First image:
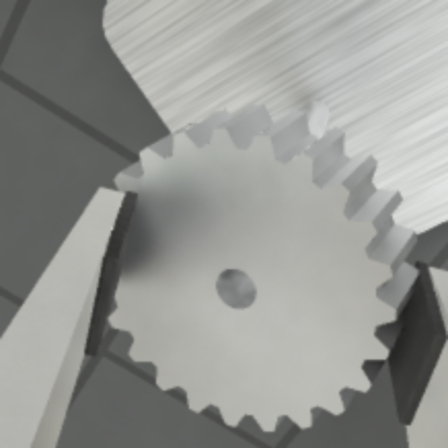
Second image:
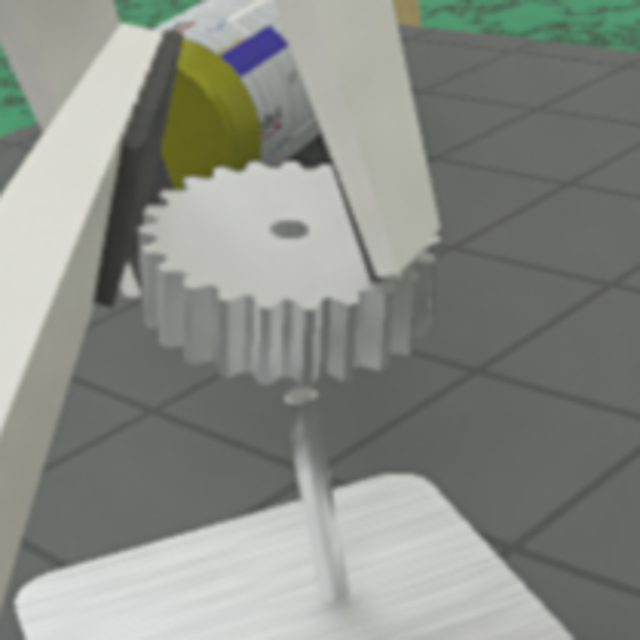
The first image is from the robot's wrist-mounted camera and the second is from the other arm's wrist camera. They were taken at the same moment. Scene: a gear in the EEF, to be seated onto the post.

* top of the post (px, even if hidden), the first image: [283, 196]
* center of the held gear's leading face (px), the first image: [271, 254]
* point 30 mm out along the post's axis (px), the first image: [251, 276]
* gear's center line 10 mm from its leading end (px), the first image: [248, 277]
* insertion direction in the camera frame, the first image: [0.17, -0.49, 0.85]
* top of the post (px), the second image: [300, 393]
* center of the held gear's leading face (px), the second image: [287, 302]
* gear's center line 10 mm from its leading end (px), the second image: [288, 253]
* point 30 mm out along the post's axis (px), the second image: [274, 239]
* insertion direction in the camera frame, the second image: [0.11, 0.93, 0.34]
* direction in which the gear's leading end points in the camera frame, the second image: [-0.08, 0.89, 0.45]
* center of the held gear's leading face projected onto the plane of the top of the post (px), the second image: [300, 385]
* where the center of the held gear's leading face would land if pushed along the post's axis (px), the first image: [287, 212]
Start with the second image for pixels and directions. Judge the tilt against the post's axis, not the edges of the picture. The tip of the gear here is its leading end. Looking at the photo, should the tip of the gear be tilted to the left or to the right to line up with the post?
To the right.
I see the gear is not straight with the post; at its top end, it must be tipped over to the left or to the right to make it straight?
It must be tipped to the left.
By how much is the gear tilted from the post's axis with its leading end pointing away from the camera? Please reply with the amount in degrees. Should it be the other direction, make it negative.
9
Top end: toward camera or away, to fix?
away
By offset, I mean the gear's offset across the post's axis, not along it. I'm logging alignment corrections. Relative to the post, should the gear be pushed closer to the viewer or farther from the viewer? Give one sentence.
It should be pushed closer to the viewer.
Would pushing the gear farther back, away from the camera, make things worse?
Yes
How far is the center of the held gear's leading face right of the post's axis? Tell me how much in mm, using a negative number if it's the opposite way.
0.4
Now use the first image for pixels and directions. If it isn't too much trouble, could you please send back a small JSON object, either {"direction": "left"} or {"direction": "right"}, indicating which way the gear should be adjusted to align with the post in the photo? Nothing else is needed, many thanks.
{"direction": "left"}
